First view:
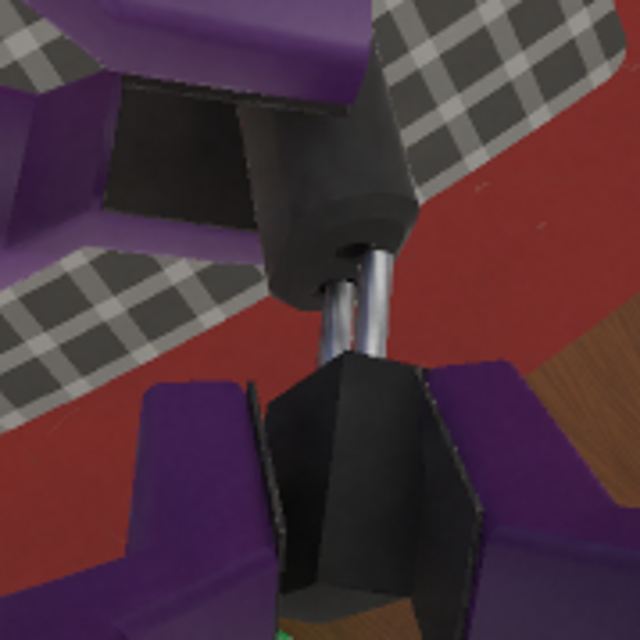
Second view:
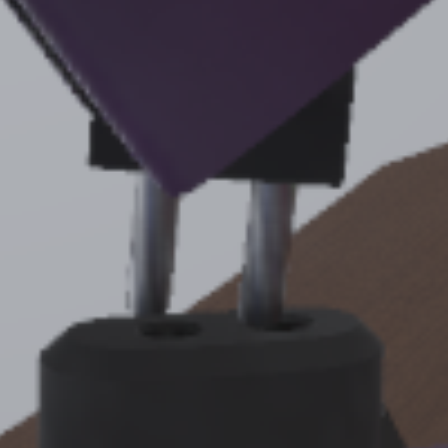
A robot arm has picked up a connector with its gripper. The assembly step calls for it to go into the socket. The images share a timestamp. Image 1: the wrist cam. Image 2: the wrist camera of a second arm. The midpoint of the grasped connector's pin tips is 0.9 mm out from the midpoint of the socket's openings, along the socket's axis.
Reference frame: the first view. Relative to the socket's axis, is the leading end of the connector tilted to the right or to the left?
right
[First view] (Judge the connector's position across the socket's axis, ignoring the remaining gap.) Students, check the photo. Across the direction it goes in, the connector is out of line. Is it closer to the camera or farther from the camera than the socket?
Closer
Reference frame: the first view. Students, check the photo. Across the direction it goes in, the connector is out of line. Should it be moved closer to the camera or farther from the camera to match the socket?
Farther
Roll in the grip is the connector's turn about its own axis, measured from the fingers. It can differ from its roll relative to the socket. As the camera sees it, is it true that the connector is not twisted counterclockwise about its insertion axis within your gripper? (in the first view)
Yes
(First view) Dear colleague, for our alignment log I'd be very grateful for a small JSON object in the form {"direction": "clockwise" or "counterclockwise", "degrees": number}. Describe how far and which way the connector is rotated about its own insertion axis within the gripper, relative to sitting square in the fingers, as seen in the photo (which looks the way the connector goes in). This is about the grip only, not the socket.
{"direction": "clockwise", "degrees": 18}
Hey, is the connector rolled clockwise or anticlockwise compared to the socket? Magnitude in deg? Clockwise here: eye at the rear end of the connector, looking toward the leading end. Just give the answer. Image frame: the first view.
clockwise, 14°
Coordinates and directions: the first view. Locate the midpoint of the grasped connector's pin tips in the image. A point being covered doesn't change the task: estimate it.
x=358, y=273
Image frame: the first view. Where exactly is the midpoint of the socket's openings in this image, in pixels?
x=344, y=272
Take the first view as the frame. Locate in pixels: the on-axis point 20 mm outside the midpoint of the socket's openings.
x=381, y=451
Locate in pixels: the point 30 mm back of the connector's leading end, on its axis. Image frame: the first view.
x=326, y=556
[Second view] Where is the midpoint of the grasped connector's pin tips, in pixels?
x=203, y=311
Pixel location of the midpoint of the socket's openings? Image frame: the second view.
x=225, y=326
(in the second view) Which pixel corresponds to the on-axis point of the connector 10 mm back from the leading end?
x=216, y=187
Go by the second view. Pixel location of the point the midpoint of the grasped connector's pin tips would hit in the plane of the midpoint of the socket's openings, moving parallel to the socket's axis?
x=203, y=324
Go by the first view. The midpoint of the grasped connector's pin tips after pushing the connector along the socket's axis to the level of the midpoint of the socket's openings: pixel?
x=356, y=264
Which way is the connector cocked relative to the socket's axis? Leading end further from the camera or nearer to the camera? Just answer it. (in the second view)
further
